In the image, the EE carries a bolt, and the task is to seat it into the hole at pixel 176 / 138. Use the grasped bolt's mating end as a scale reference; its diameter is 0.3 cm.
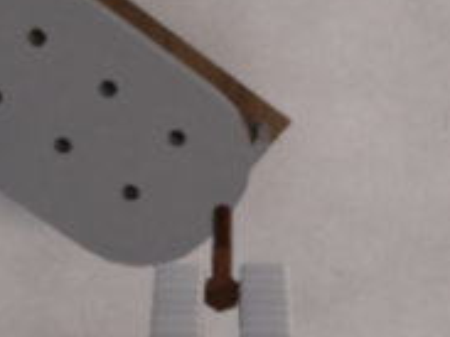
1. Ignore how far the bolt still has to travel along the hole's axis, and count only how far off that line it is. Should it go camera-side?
No.

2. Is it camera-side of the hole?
Yes.

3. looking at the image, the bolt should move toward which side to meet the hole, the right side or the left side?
the left side

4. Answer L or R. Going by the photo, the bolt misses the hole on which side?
R

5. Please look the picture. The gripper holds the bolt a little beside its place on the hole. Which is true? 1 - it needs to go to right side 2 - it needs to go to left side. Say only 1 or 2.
2

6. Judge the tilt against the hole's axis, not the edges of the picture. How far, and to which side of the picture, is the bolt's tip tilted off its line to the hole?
6° to the left

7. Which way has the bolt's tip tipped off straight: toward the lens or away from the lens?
Toward the lens, by 5°.
